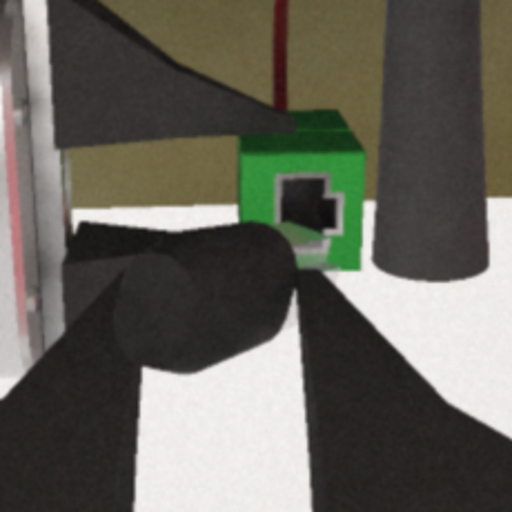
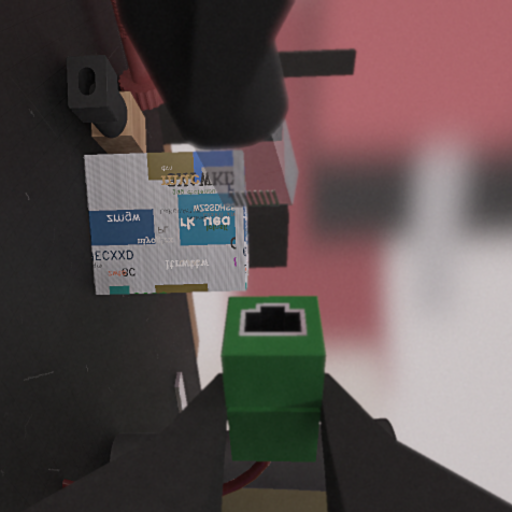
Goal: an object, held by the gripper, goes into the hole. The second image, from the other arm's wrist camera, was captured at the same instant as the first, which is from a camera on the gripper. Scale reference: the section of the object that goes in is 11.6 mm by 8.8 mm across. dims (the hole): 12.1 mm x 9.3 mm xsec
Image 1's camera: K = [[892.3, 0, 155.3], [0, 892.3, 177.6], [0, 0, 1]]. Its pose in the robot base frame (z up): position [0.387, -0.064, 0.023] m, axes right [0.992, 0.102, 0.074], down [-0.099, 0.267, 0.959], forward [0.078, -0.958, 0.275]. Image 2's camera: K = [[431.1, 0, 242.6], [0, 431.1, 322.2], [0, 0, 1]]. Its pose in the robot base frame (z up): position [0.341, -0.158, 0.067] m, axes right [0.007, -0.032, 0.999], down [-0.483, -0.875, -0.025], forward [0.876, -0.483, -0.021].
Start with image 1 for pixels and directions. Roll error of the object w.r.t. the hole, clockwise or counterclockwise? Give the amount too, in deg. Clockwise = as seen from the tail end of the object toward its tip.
clockwise, 13 deg

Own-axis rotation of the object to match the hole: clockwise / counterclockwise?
counterclockwise

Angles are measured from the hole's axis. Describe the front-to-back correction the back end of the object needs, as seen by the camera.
Leaning away from the camera

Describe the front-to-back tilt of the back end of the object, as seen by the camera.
Leaning toward the camera

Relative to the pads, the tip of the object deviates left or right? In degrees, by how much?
right, 27 deg

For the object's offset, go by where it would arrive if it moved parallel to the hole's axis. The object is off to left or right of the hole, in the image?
Left

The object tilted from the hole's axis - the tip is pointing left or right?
right

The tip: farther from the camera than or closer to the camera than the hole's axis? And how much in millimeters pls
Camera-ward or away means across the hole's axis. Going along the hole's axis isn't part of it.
closer, 2.5 mm
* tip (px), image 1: (298, 270)
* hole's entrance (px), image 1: (302, 213)
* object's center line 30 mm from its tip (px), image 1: (190, 300)
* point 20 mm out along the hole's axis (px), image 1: (314, 255)
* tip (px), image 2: (261, 190)
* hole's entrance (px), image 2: (272, 322)
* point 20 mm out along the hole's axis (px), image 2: (272, 238)
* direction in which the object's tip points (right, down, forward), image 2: [0.29, 0.39, 0.88]
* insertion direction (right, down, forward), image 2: [0.05, 0.78, 0.62]
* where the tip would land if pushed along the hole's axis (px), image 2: (264, 331)
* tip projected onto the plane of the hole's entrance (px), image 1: (283, 203)

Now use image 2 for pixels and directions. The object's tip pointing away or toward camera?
away

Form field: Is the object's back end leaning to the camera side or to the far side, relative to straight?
The back end leans 28° to the camera side.

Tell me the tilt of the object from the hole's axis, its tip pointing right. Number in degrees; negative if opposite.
+13

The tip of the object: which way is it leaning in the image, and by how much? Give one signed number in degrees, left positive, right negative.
-13°
